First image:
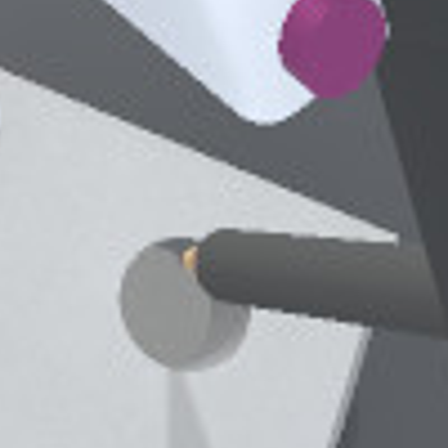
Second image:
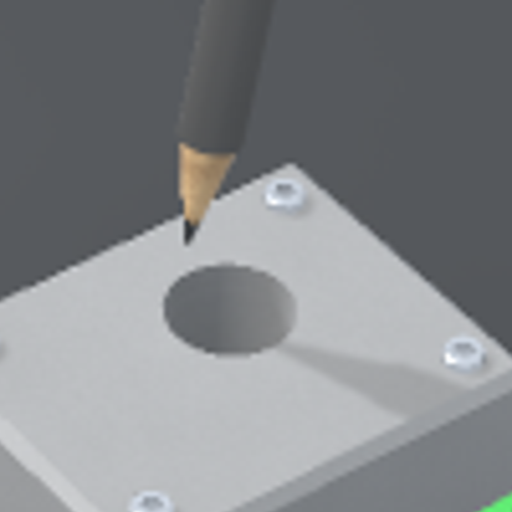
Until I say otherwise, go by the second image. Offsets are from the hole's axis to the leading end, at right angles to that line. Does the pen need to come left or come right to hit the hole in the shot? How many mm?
Right, 4.8 mm
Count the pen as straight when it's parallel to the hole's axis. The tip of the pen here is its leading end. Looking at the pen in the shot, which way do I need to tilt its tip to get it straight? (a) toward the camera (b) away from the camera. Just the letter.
b
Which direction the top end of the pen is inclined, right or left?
It is inclined to the right.
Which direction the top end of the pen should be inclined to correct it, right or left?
It should be inclined to the left.
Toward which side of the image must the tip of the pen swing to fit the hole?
Right
